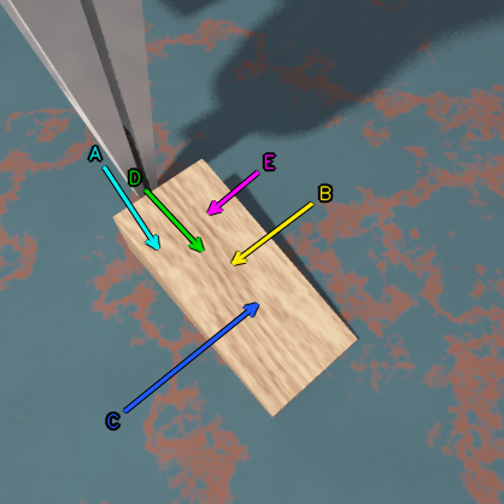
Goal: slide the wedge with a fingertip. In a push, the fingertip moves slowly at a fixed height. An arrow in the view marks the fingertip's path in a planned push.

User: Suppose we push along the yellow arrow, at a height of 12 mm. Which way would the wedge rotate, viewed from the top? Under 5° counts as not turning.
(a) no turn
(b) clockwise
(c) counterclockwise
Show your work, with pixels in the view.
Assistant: The push goes from (311, 204) to (234, 262).
In the view, it goes mostly left.
The center of mass is at (216, 263). Projected to the push's height, it's at (215, 259).
The push's line passes below the center of mass.
Pushing left, below the center of mass, turns it clockwise.
Answer: b
